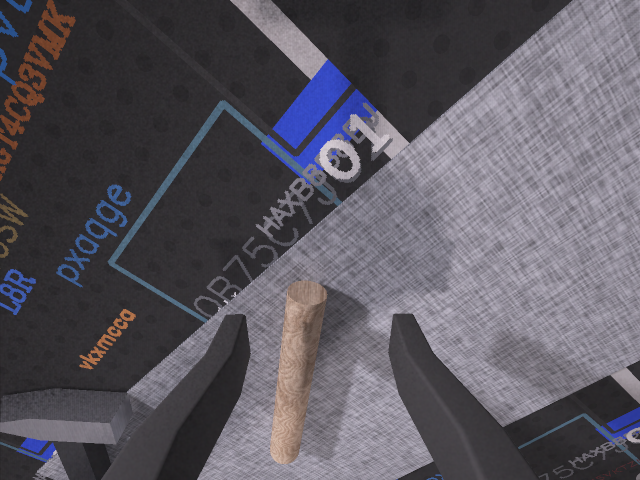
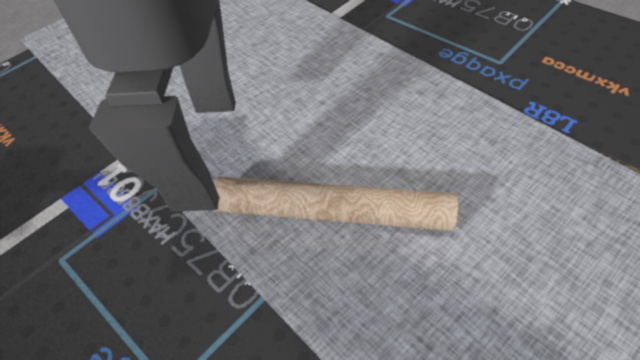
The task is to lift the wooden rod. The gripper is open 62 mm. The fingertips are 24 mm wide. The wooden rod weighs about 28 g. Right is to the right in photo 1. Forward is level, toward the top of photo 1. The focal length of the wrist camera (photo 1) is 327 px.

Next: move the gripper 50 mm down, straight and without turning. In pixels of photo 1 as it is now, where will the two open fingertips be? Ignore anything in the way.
(264, 273) and (373, 272)

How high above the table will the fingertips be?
-8 mm

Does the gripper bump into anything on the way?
Yes.

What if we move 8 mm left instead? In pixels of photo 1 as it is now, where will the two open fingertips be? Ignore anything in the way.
(229, 335) and (372, 334)

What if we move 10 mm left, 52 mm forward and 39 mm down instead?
(231, 192) and (363, 191)

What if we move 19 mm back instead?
(252, 366) and (386, 366)

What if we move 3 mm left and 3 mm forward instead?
(239, 329) and (383, 328)

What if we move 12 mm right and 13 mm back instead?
(277, 357) and (413, 356)
